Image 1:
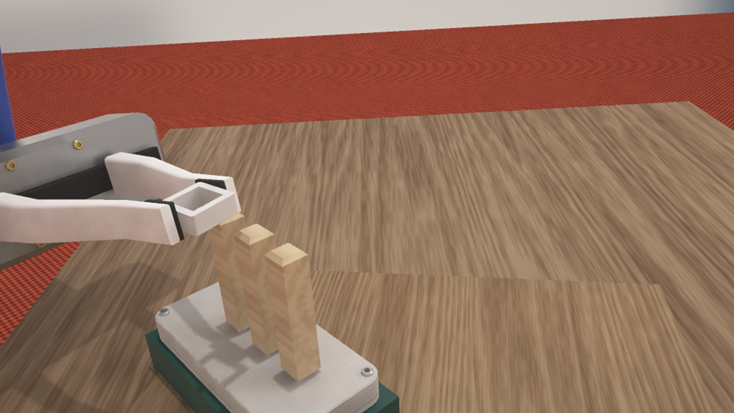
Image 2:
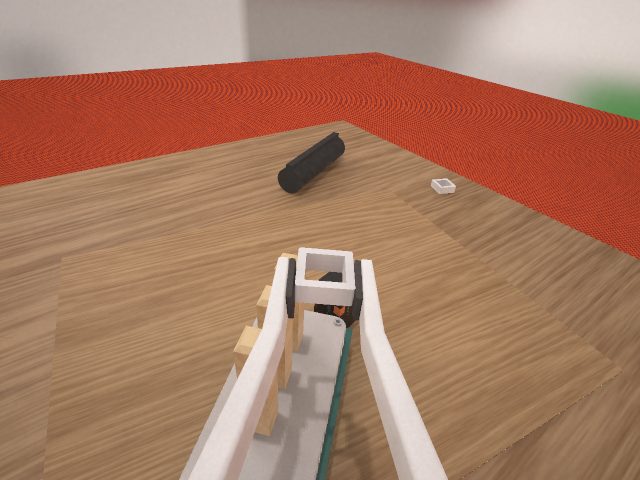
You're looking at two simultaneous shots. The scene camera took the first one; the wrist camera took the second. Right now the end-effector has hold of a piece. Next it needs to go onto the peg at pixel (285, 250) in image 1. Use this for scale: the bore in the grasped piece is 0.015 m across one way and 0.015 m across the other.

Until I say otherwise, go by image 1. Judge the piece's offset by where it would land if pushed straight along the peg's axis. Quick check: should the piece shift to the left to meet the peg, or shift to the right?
It should shift to the right.
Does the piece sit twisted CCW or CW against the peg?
It sits twisted 11° CCW.
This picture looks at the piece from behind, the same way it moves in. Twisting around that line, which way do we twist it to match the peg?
Clockwise.
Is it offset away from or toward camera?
Away
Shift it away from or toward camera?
Toward
